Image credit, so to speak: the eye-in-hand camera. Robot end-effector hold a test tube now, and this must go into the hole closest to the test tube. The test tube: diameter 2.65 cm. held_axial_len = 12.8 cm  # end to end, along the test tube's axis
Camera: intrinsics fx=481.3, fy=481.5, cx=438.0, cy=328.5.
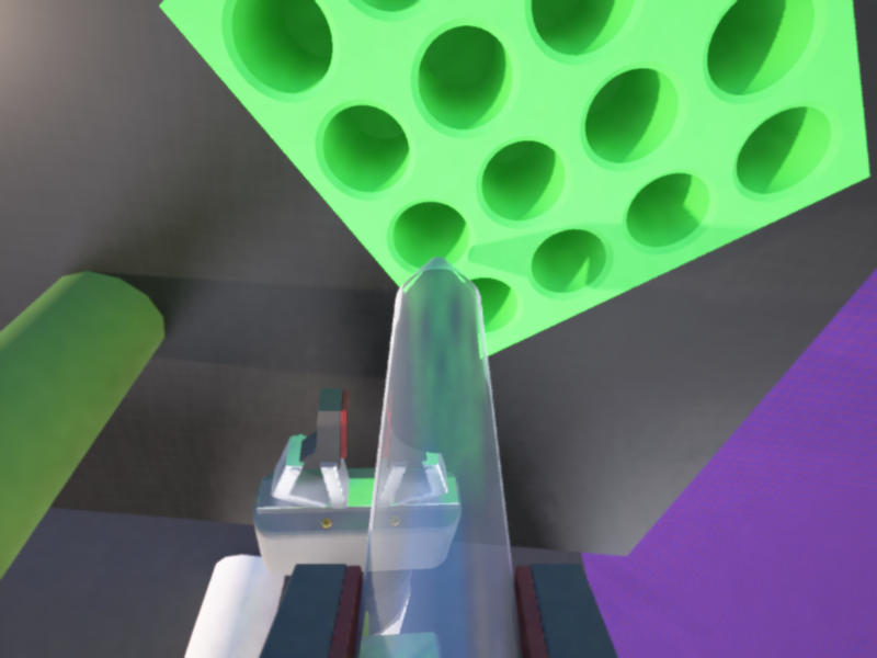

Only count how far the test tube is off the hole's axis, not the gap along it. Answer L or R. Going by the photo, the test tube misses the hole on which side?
R
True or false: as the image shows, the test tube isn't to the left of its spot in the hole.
True
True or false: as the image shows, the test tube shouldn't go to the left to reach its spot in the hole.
False
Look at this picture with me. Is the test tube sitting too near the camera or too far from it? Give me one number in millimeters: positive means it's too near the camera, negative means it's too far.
-5.2 mm
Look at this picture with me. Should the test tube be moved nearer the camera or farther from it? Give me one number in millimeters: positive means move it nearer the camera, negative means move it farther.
+5.2 mm
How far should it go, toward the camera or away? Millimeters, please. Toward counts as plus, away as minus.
+5.2 mm
